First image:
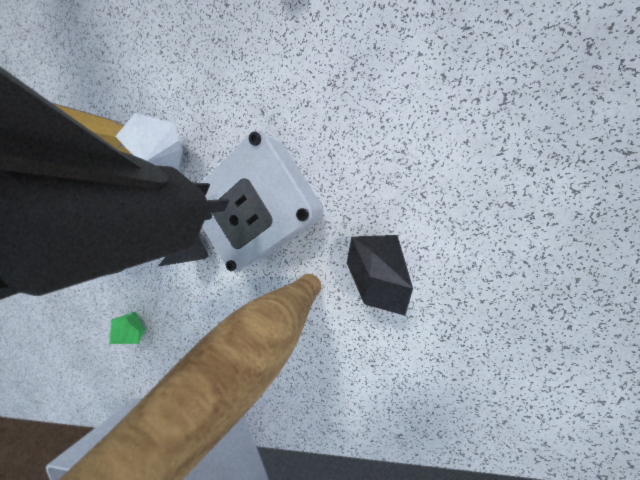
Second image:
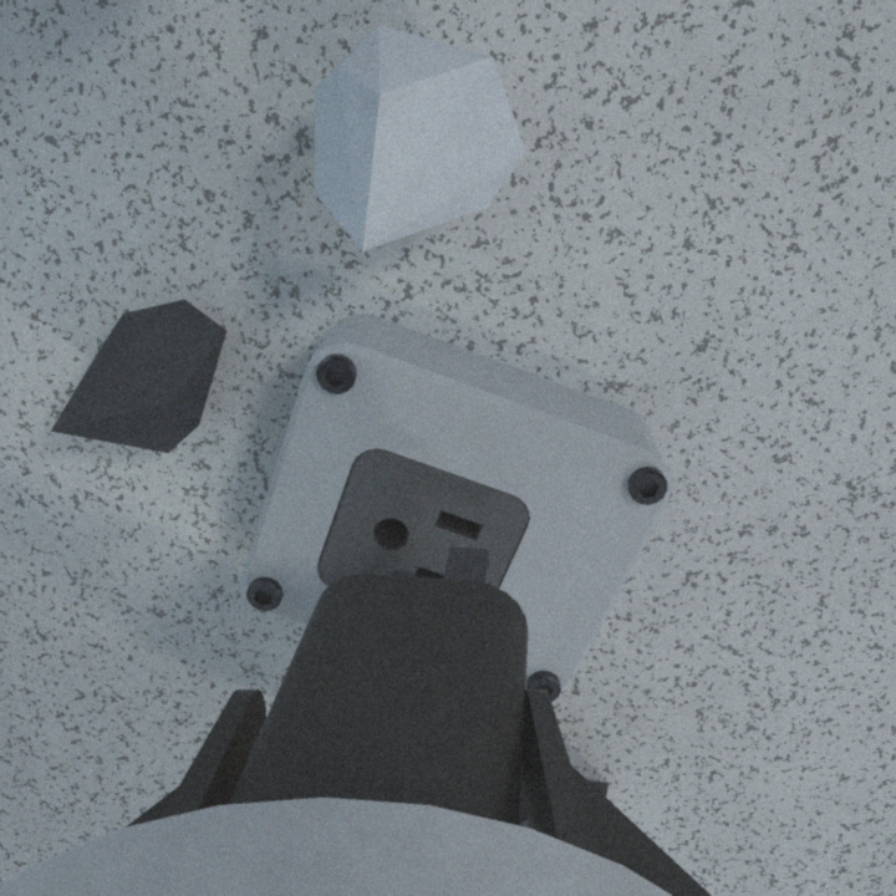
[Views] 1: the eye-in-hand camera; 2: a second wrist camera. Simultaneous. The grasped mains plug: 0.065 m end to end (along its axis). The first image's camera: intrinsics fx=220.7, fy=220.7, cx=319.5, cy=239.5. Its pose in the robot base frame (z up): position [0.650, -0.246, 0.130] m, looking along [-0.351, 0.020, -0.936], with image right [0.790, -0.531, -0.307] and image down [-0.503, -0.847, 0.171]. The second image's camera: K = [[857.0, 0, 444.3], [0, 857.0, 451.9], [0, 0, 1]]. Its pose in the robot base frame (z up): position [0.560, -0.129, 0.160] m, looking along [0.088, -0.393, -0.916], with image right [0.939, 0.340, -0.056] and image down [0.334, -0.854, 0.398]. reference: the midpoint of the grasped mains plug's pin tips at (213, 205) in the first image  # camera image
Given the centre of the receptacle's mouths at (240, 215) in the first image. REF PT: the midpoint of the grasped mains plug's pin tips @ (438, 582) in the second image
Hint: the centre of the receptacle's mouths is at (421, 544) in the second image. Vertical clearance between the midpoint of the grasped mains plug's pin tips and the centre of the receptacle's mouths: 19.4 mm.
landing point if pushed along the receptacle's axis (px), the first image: (238, 204)
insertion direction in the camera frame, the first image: [0.31, -0.17, 0.94]
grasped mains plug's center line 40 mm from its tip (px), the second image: (396, 766)
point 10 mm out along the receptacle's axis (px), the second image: (416, 572)
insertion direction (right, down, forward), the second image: [0.06, -0.40, 0.92]
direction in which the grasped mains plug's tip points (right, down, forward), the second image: [0.12, -0.42, 0.90]

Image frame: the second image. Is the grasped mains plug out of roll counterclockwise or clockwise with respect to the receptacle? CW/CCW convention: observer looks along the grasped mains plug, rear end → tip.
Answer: counterclockwise

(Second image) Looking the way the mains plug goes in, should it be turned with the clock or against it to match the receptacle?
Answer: With it

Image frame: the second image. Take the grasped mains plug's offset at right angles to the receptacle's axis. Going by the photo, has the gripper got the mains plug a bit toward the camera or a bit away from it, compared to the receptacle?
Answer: A bit toward the camera, 5 mm.

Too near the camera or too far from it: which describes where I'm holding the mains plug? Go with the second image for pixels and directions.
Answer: Too near the camera.

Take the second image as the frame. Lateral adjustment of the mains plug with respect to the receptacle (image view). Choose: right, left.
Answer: Left
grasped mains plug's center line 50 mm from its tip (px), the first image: (79, 221)
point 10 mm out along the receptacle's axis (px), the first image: (228, 216)

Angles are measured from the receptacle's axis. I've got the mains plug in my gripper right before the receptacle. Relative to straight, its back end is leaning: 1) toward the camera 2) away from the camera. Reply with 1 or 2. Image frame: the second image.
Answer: 2

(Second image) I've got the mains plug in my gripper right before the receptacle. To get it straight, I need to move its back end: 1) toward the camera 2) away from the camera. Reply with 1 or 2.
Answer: 1
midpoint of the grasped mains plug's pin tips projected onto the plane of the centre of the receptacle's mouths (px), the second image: (445, 525)
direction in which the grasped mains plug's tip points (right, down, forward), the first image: [0.32, -0.23, 0.92]

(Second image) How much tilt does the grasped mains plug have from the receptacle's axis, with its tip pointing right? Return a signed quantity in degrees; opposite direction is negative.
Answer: 3.4

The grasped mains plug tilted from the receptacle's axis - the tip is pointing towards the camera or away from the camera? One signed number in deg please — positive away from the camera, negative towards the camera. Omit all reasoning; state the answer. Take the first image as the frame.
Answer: -1.3

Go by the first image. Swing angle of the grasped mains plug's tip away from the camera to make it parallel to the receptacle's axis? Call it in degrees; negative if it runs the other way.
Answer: 1.3

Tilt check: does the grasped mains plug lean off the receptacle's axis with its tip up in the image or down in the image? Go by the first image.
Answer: up

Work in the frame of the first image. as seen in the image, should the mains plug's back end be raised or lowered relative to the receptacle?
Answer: it should be raised.
